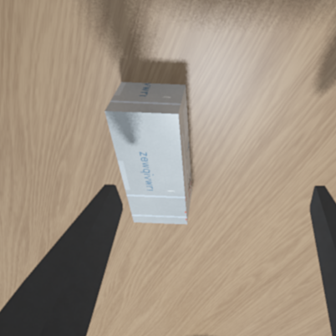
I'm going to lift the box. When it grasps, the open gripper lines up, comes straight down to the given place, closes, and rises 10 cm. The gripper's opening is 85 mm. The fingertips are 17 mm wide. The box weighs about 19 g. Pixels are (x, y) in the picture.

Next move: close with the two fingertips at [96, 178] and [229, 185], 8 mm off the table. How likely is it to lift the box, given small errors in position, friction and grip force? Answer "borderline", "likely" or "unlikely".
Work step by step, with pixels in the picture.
Way in: clear.
The fingers overlap it by 17 mm from their tips.
Width at the pads: 33 mm
Once gripped, the pads press on it head-on.
Weight: about 19 g
Center of mass: [157, 159], 24 mm horizontally from the middle of where it's gripped
The pads can hold that.
Answer: likely
